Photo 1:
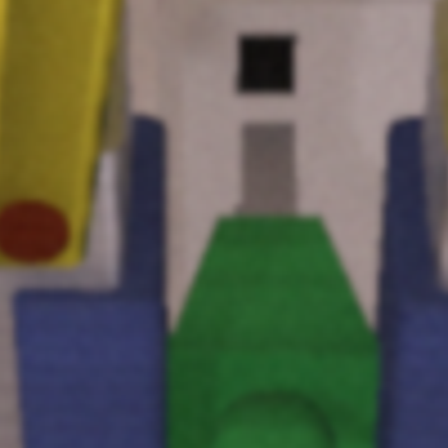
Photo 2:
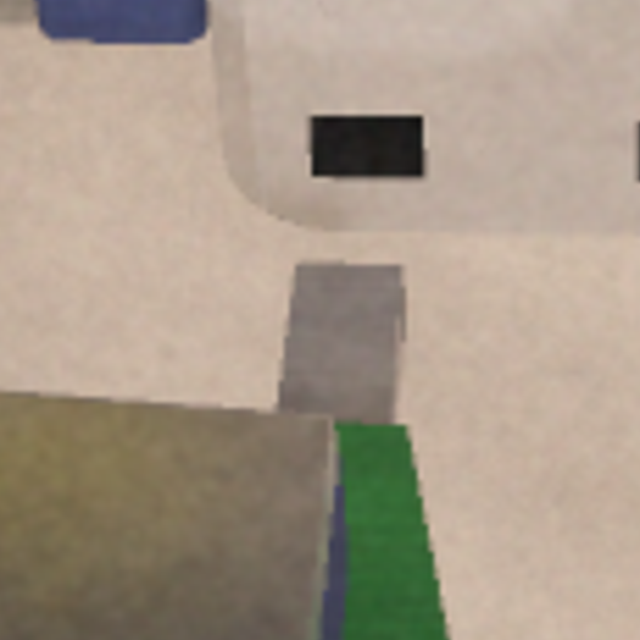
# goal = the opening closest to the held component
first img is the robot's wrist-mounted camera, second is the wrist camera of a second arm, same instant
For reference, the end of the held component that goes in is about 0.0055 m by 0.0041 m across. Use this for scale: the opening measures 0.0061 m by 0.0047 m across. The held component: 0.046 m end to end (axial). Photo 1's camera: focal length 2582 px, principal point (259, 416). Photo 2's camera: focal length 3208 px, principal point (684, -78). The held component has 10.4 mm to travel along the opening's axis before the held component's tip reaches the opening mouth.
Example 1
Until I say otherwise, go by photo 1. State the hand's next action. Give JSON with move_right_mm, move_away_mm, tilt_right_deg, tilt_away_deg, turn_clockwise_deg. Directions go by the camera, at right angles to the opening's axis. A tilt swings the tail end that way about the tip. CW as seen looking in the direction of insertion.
{"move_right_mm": 0.0, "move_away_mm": 0.0, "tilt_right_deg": 0, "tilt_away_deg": 0, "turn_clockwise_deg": 0}
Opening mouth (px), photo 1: (266, 65)
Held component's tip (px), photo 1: (267, 148)
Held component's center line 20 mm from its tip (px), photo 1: (269, 328)
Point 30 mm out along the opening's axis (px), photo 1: (269, 324)
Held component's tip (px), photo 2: (351, 289)
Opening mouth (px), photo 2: (367, 147)
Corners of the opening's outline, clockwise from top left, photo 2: (307, 114), (423, 116), (425, 179), (312, 177)
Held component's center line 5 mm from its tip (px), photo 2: (343, 363)
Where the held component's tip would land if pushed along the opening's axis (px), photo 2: (367, 147)
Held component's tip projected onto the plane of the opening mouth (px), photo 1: (266, 65)
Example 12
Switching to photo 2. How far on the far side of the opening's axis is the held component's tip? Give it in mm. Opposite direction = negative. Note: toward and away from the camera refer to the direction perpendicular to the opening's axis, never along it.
0
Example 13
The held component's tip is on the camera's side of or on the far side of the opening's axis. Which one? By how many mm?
0 mm
